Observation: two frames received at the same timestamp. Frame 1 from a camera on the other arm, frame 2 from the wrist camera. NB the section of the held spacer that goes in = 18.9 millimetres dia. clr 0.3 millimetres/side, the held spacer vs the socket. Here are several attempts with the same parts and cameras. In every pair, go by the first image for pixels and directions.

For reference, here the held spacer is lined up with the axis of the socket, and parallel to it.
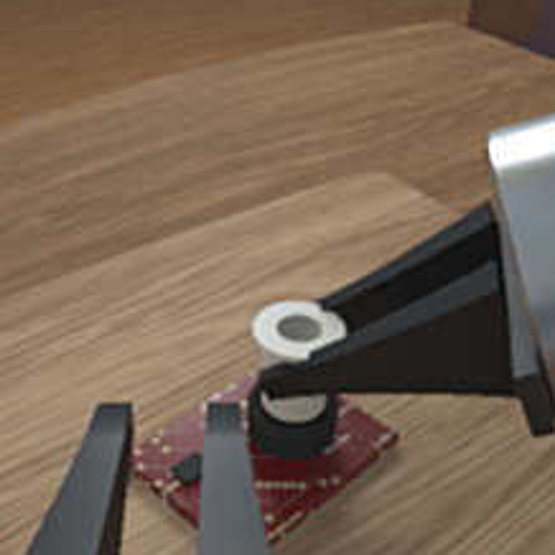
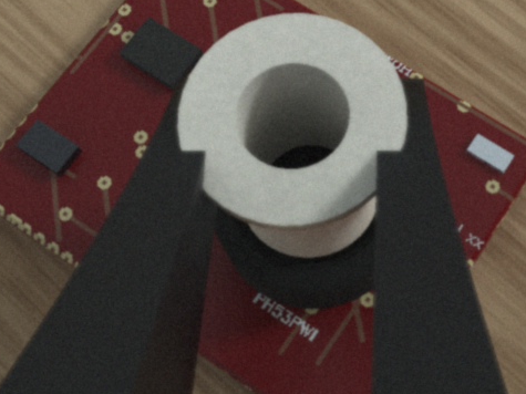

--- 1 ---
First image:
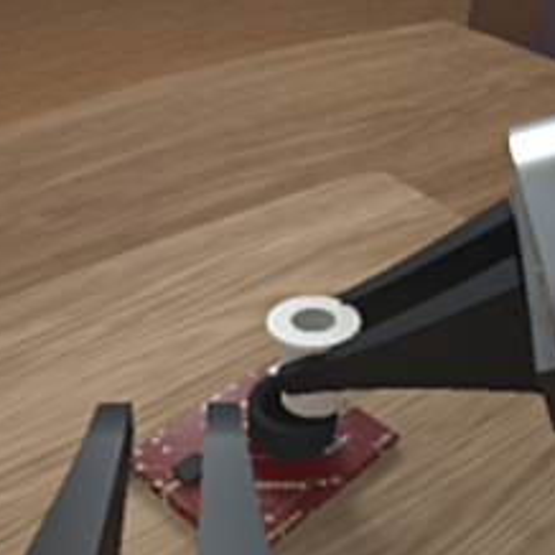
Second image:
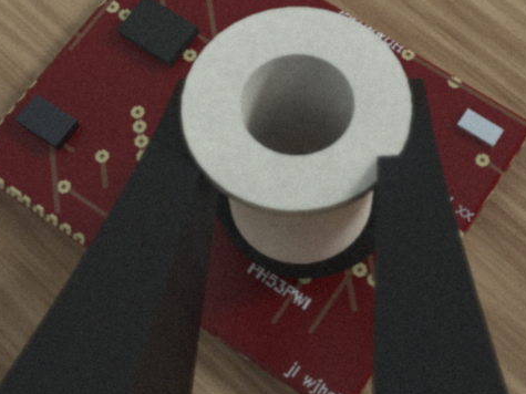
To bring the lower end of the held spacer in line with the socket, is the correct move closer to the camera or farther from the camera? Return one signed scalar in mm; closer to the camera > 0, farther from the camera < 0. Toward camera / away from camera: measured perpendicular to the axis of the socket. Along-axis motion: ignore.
-0.4

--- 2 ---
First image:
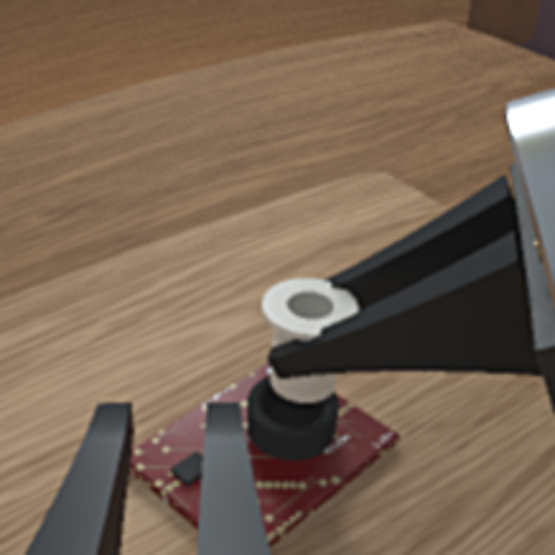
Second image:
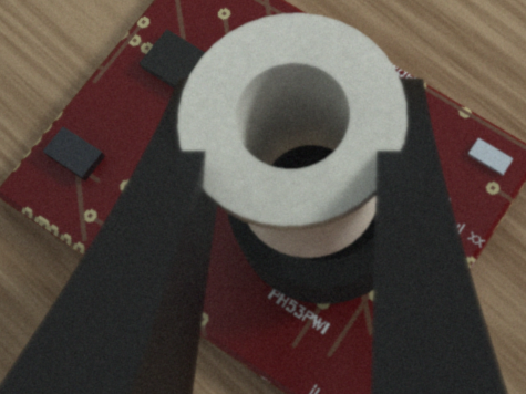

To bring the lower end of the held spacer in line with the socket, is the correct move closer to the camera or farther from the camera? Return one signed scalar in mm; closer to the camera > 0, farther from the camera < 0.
-1.2

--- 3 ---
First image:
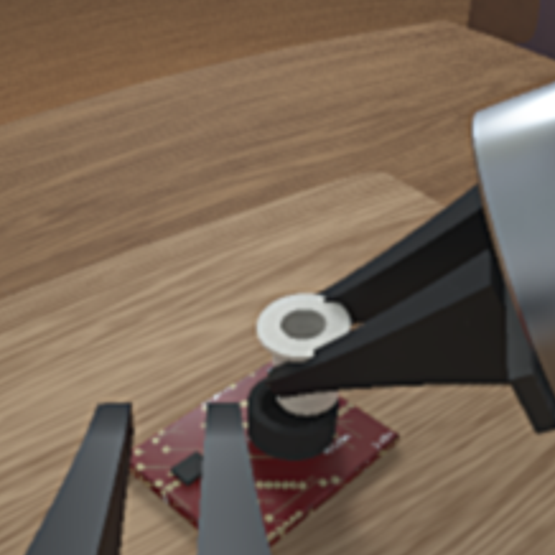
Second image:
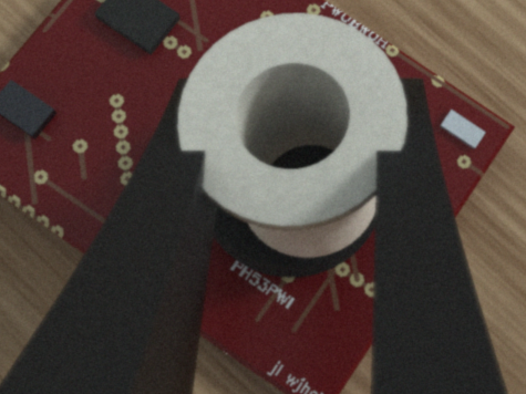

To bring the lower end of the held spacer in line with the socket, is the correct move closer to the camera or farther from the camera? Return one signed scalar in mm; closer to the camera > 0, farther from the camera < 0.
1.9

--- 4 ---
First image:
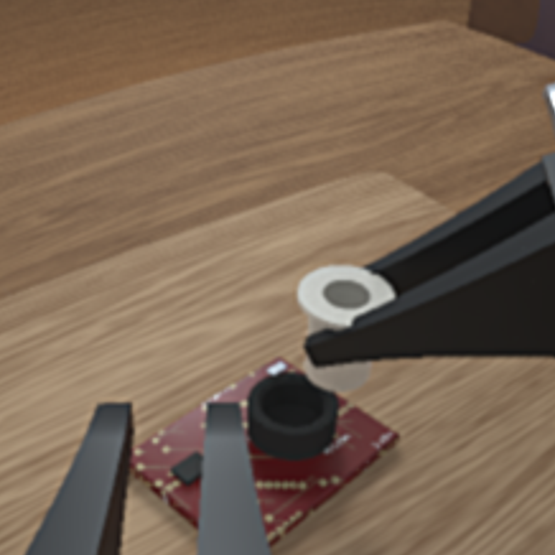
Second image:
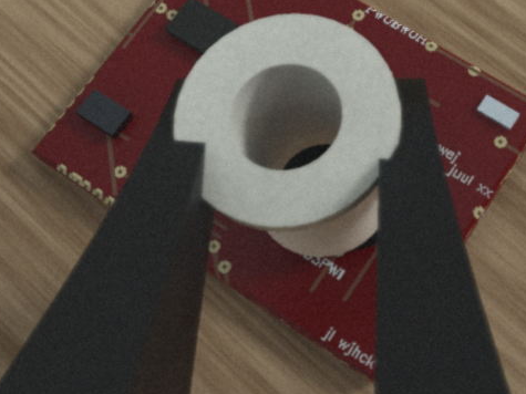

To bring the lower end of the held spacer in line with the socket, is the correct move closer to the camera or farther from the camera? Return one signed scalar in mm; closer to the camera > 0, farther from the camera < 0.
-0.8

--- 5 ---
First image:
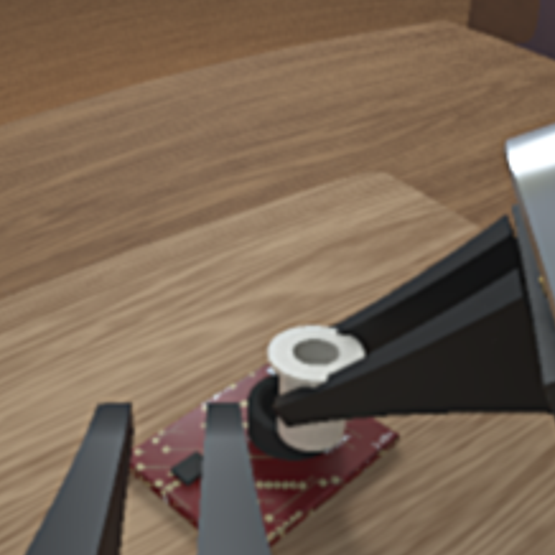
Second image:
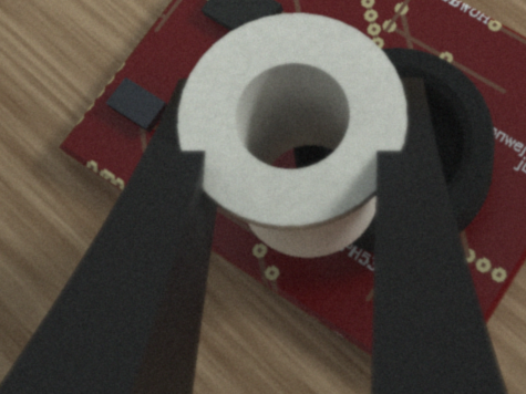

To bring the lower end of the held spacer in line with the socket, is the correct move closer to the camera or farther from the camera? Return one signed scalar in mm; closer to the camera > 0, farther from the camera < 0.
-11.8
